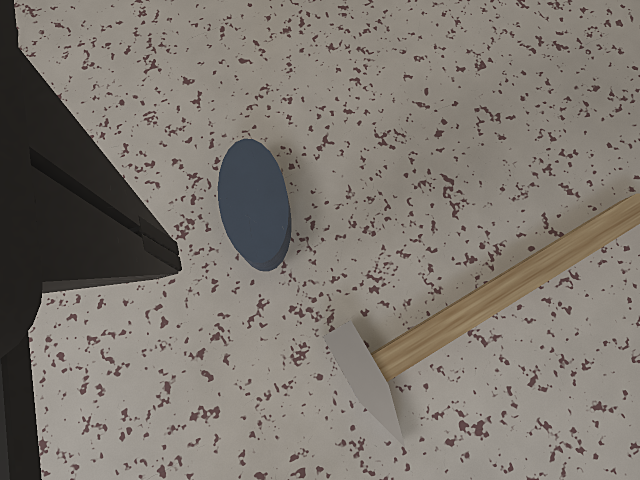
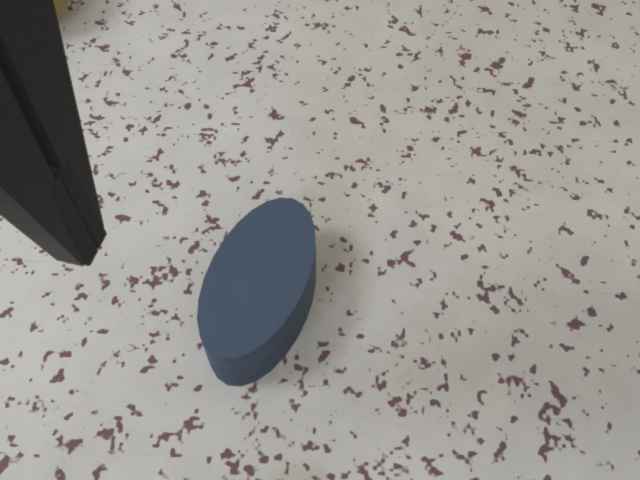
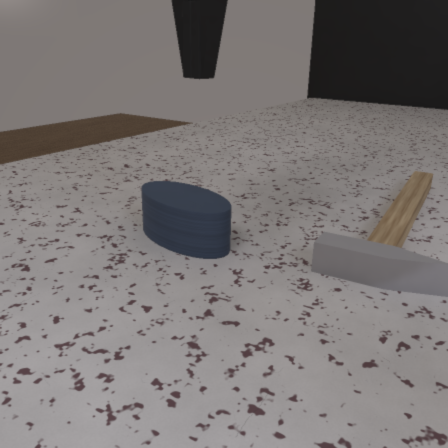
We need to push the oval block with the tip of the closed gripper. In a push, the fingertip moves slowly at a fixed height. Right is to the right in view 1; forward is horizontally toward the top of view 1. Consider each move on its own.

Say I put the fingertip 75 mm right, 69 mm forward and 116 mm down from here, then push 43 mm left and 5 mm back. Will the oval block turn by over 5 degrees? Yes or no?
No

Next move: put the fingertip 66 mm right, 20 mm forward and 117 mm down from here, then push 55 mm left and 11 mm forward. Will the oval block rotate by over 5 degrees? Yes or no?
Yes

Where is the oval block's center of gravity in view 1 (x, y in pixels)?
(256, 206)

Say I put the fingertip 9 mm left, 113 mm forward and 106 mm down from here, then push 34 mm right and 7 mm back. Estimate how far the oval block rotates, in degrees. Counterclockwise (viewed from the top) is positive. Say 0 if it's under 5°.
-26

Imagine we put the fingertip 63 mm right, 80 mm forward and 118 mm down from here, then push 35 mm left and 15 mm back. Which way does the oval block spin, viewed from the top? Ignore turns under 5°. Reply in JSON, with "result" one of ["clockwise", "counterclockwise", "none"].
{"result": "none"}

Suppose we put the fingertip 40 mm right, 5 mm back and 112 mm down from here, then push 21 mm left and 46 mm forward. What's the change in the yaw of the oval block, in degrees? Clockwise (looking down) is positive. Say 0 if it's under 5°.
12

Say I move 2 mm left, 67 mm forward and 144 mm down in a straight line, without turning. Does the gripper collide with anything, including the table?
Yes.

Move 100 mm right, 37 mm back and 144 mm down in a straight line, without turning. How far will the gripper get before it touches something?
About 132 mm
